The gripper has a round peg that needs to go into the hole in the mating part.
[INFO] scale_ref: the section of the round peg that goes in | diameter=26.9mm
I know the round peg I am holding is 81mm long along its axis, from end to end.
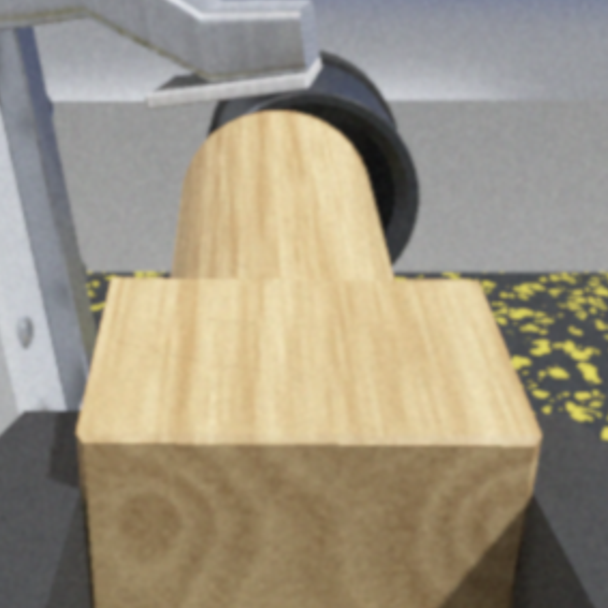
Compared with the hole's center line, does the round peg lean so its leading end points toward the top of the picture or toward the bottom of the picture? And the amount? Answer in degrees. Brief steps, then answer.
Leading end at x=275, y=201
50 mm back along its center line: x=287, y=394
If it were straight, that would be at x=279, y=320
The difference has a component of 76.3 px toward the bottom of the picture
At about 9.18 px/mm, that's 76.3 / 9.18 = 8.3 mm
Its tail end leans asin(8.3 / 50) = 10° that way, so its leading end points toward the top of the picture
Answer: Up, 10°
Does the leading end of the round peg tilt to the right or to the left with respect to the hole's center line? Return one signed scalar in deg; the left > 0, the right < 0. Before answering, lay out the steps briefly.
Leading end at x=275, y=201
50 mm back along its center line: x=287, y=394
If it were straight, that would be at x=279, y=320
The difference has a component of 9.0 px to the right
At about 9.88 px/mm, that's 9.0 / 9.88 = 0.9 mm
Its tail end leans asin(0.9 / 50) = 1° that way, so its leading end points to the left
Answer: 1
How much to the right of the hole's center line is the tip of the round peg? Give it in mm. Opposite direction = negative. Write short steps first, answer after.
Leading end at x=275, y=201, hole at x=310, y=201
Gap along the axis ≈ 22.1 mm
Pushed straight in, it lands at x=273, y=169
Its miss has a component of 37.3 px to the left
Scale that way ≈ 6.13 px/mm
Offset = 37.3 / 6.13 = 6.1 mm
Answer: -6.1
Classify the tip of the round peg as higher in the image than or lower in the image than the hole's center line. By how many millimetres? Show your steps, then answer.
Leading end at x=275, y=201, hole at x=310, y=201
Gap along the axis ≈ 22.1 mm
Pushed straight in, it lands at x=273, y=169
Its miss has a component of 32.2 px toward the top of the picture
Scale that way ≈ 6.02 px/mm
Offset = 32.2 / 6.02 = 5.3 mm
Answer: Higher, 5.3 mm
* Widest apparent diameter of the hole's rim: 172 px
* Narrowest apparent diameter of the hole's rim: 166 px
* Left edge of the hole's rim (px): x=225, y=201
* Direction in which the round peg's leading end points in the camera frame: [0.00, -0.48, 0.88]
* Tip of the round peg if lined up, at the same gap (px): x=316, y=238
